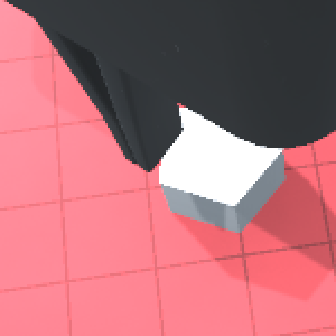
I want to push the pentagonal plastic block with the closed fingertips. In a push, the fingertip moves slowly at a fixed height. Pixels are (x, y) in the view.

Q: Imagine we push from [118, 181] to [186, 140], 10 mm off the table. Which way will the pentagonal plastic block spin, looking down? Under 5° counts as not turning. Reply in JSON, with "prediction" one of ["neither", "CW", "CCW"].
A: {"prediction": "CW"}
